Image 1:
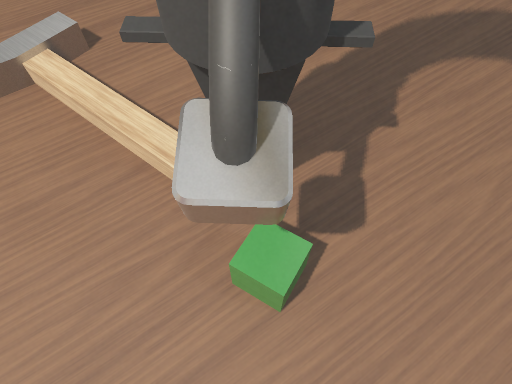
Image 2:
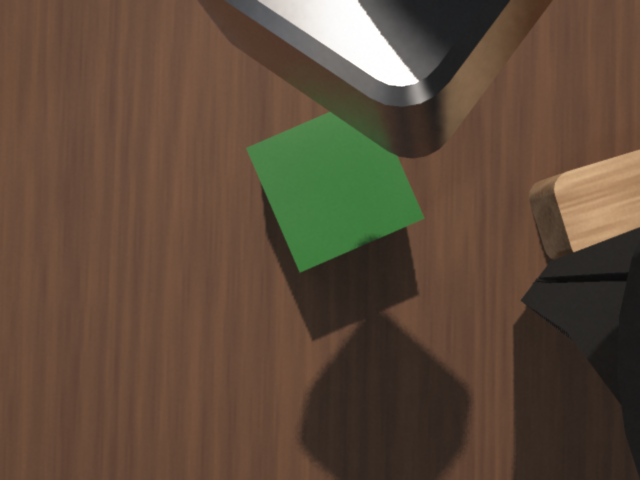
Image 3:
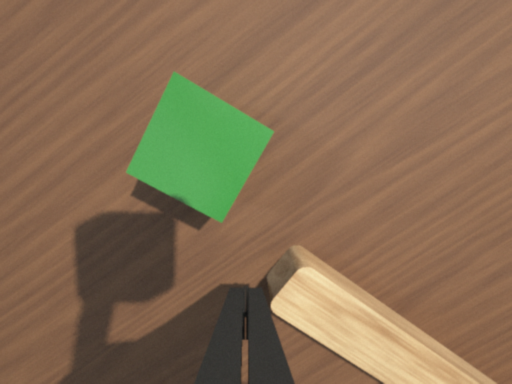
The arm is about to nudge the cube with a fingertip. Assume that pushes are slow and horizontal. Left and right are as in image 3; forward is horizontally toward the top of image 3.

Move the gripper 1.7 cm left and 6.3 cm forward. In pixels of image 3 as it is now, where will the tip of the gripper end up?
[203, 168]

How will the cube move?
It slides along with almost no turn.
